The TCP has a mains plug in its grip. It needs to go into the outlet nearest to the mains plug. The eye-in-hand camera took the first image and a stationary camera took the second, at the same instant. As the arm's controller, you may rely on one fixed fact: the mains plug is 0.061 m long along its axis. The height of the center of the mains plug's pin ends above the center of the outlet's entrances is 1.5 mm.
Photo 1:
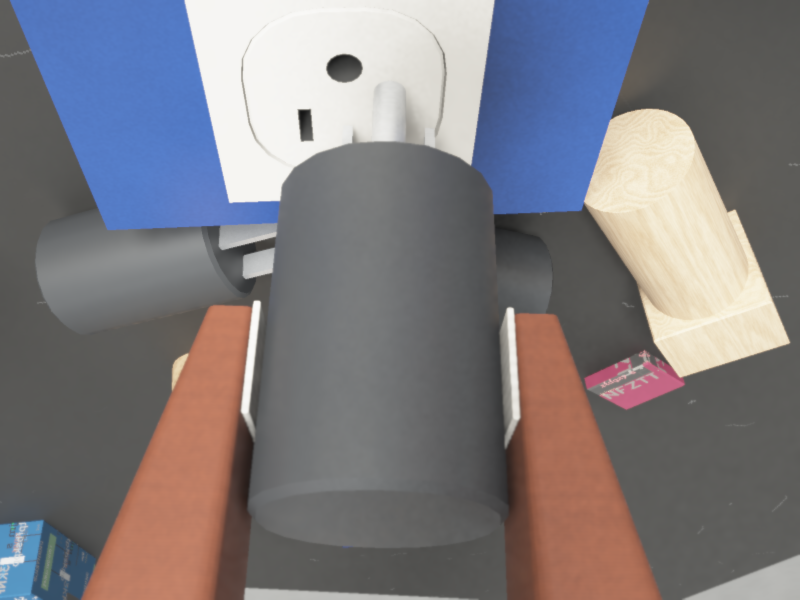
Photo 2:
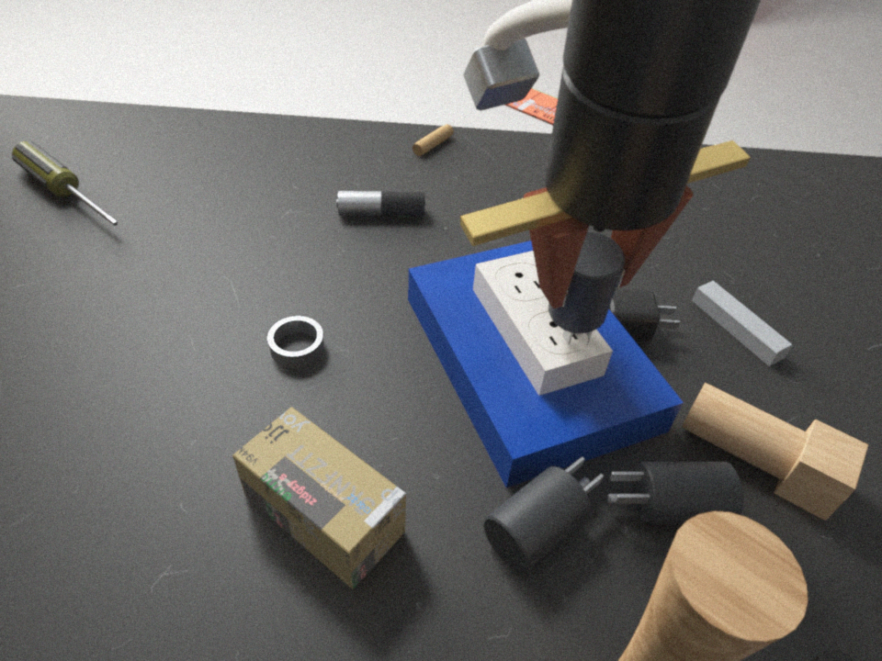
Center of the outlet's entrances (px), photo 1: (345, 99)
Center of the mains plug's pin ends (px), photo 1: (389, 116)
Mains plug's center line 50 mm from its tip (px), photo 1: (380, 428)
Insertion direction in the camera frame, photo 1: [-0.08, -0.82, 0.57]
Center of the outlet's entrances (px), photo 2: (558, 331)
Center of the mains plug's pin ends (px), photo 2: (571, 329)
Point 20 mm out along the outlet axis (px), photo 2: (565, 305)
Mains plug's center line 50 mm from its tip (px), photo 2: (588, 269)
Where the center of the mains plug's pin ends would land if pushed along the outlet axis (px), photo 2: (571, 331)
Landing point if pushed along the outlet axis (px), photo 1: (388, 109)
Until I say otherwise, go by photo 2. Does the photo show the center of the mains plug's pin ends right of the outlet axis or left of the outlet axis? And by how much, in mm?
Right, 6.5 mm
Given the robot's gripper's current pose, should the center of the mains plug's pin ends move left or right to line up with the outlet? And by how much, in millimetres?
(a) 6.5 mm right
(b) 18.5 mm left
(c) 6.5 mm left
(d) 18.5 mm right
c
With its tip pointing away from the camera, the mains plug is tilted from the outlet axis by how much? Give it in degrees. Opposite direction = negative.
8
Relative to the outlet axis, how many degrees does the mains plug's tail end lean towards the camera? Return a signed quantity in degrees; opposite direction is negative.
8
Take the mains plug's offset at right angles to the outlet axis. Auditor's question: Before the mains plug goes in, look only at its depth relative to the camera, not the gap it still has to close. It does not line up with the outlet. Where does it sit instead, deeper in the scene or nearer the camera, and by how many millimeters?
Deeper in the scene, 2.4 mm
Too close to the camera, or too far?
Too far.
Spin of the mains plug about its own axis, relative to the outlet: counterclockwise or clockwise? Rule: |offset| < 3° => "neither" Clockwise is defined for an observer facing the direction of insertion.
neither
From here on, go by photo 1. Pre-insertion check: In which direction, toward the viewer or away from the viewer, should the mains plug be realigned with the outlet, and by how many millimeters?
Toward the viewer, 2.7 mm
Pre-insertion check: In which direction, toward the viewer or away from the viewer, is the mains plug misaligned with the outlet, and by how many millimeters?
Away from the viewer, 2.7 mm
